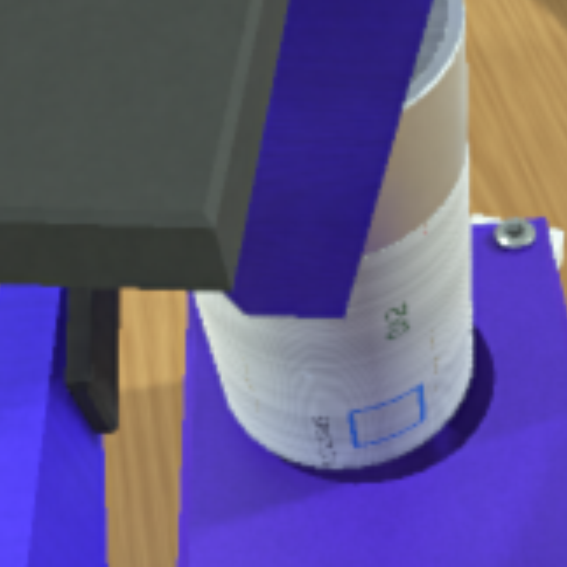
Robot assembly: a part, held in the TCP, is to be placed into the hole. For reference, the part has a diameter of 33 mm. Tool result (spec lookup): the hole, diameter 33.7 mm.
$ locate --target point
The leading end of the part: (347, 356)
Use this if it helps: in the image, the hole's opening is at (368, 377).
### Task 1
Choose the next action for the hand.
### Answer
Swing the part's top 6.9° away from the camera, pivoting on its leading end. Move the part 2 mm right. Then guide it straight in.
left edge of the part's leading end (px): (221, 373)
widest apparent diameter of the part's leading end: 252 px
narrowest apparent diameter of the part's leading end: 211 px
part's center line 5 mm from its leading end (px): (343, 335)
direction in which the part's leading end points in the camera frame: [0.03, 0.61, 0.79]
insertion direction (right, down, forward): [0.04, 0.70, 0.71]
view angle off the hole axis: 38.6°
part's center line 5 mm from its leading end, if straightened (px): (343, 331)
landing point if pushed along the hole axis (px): (350, 378)
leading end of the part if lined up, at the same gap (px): (366, 355)
